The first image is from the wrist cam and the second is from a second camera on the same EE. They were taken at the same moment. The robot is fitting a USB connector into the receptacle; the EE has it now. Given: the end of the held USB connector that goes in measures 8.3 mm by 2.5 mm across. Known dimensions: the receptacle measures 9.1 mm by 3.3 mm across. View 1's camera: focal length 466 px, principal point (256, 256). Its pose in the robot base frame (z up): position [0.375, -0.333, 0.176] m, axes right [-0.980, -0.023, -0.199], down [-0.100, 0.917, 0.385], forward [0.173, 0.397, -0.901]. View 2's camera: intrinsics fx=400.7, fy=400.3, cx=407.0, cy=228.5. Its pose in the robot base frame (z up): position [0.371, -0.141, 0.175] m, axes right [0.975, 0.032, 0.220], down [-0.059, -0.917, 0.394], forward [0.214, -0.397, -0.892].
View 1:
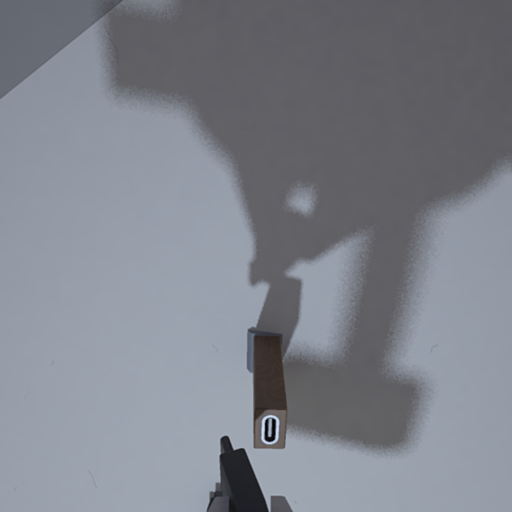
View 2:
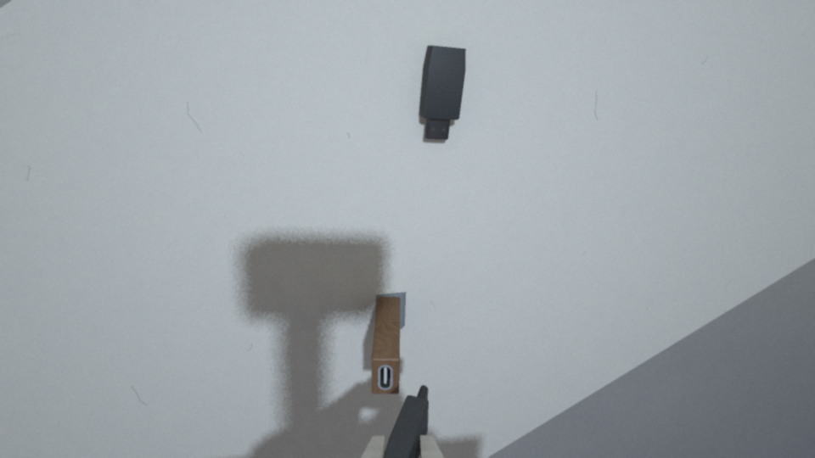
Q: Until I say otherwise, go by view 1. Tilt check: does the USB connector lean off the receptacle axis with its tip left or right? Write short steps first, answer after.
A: Tip at (224, 446)
10 mm back along its center line: (235, 476)
If it were straight, that would be at (222, 478)
The difference has a component of 12.8 px right
At about 4.06 px/mm, that's 12.8 / 4.06 = 3.2 mm
Its back end leans asin(3.2 / 10) = 19° that way, so its tip points left
Answer: left
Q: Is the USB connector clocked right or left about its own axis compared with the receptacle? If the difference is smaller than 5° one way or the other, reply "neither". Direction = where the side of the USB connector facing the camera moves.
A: neither
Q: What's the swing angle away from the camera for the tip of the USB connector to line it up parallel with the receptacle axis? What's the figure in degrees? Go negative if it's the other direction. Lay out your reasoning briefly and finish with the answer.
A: If it were straight, the USB connector would be seen about 46° from end-on
It's seen about 48° from end-on
Its back end leans 48 - 46 = 2° away from the camera, so its tip points toward the camera
Answer: +2
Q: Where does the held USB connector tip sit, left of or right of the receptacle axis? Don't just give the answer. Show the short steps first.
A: Tip at (224, 446), receptacle at (270, 429)
Gap along the axis ≈ 6.7 mm
Pushed straight in, it lands at (225, 428)
Its miss has a component of 44.3 px left
Scale that way ≈ 3.58 px/mm
Offset = 44.3 / 3.58 = 12.4 mm
Answer: left
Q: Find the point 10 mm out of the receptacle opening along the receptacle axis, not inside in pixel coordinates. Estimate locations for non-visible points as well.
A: (271, 458)
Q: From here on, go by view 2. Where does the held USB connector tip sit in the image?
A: (424, 395)
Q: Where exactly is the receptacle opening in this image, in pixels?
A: (385, 377)
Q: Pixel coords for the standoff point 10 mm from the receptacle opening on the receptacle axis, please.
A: (383, 402)
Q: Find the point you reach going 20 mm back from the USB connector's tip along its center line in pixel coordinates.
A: (404, 449)
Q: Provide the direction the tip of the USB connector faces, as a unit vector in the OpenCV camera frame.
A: [0.31, -0.36, 0.88]
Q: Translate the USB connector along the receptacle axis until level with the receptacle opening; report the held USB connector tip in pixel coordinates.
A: (423, 379)
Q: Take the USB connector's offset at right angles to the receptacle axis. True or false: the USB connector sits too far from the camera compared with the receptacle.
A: True
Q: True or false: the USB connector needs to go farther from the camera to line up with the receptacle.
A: False
